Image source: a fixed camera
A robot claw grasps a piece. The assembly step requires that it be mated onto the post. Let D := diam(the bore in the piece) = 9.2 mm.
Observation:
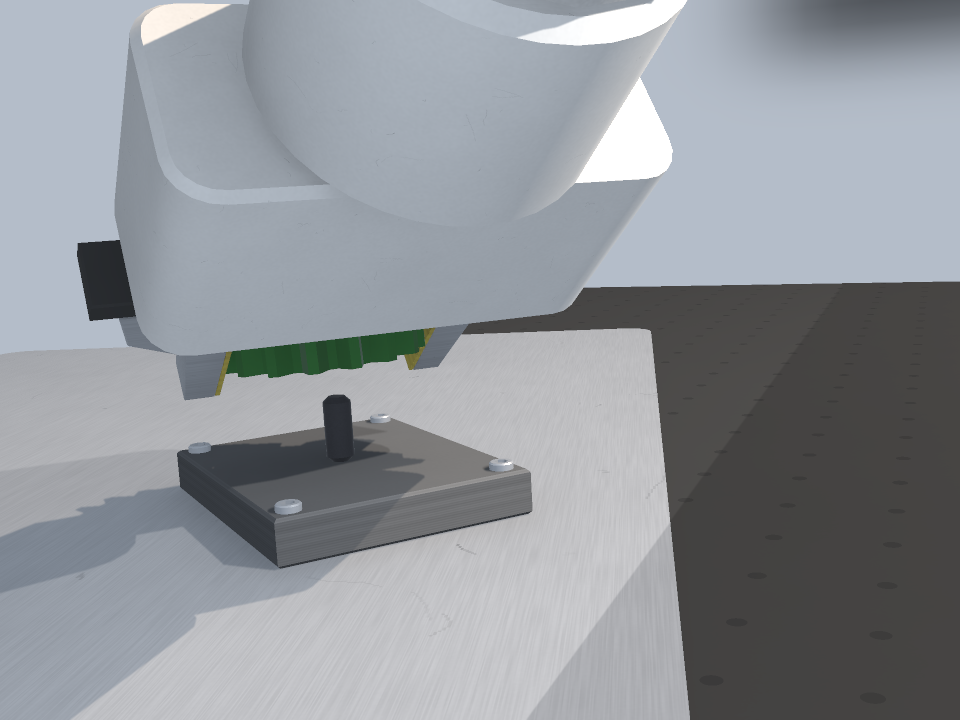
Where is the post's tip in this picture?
(336,395)

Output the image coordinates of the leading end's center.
(324,356)

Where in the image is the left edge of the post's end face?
(327,396)

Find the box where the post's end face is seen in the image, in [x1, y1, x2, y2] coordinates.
[327, 394, 344, 397]

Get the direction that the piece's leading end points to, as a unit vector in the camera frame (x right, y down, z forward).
[0.10, 0.98, 0.17]

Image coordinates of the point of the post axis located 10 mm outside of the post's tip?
(333,360)

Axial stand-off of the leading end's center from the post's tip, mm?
11 mm

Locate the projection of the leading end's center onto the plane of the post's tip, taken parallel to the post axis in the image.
(327,397)

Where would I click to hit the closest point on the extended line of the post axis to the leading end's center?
(332,355)

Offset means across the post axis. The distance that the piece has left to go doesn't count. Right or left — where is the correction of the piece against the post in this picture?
Right

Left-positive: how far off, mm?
2 mm

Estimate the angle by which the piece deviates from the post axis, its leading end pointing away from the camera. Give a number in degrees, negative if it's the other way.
0

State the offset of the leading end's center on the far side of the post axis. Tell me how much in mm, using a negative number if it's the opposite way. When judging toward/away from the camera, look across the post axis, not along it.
-1

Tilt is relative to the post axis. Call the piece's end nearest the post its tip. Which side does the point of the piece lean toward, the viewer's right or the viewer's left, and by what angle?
The viewer's right, 3°

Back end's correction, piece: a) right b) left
a

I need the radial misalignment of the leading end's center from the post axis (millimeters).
2
